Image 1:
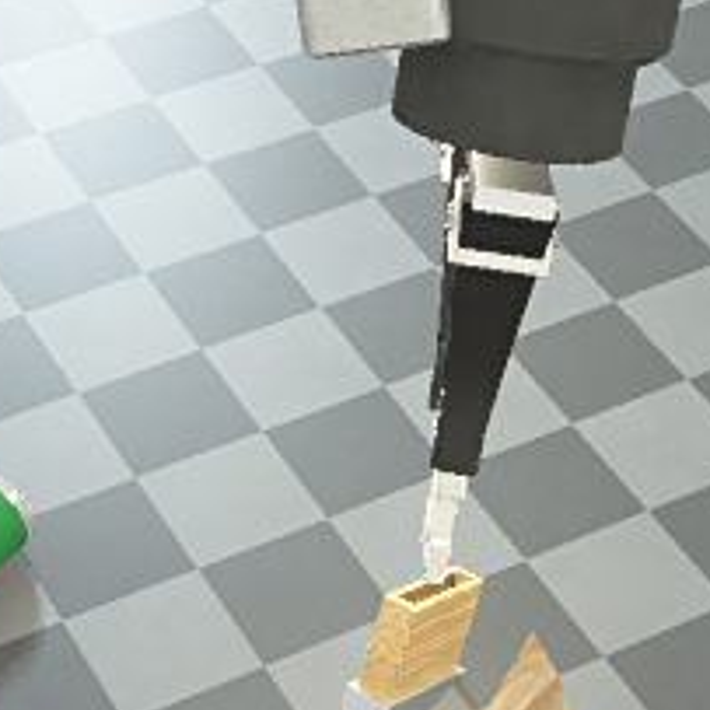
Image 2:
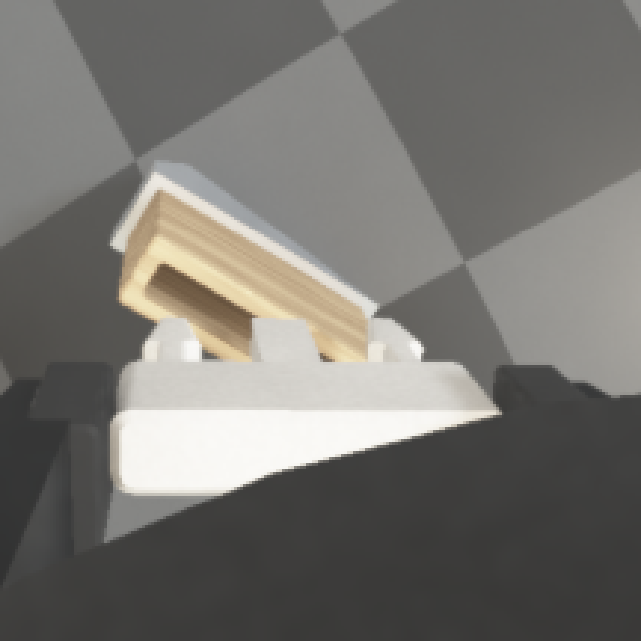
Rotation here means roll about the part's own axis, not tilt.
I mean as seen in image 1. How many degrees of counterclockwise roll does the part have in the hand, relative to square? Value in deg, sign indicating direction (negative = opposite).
0

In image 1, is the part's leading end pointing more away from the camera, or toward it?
away

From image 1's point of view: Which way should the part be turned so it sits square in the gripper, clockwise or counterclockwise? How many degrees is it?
0 deg
